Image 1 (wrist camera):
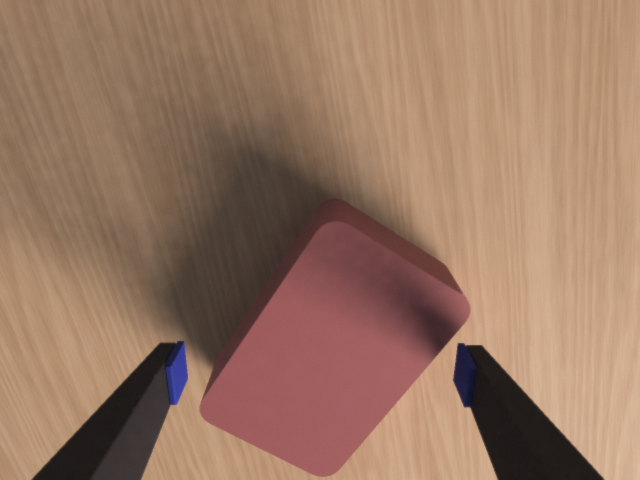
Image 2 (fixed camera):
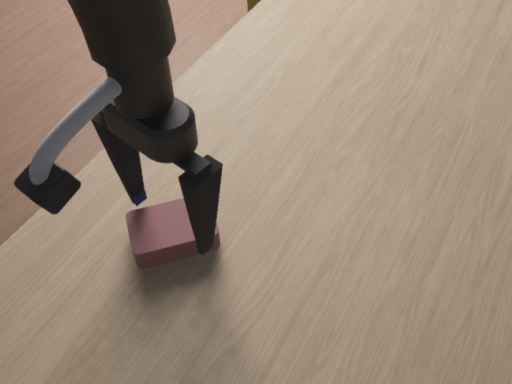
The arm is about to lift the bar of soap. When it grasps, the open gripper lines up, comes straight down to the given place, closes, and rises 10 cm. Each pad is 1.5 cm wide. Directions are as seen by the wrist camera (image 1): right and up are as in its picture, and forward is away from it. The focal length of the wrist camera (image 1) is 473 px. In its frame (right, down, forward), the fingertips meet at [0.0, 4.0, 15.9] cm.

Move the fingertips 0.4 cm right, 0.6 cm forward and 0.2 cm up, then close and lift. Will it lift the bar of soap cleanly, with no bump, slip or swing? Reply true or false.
true
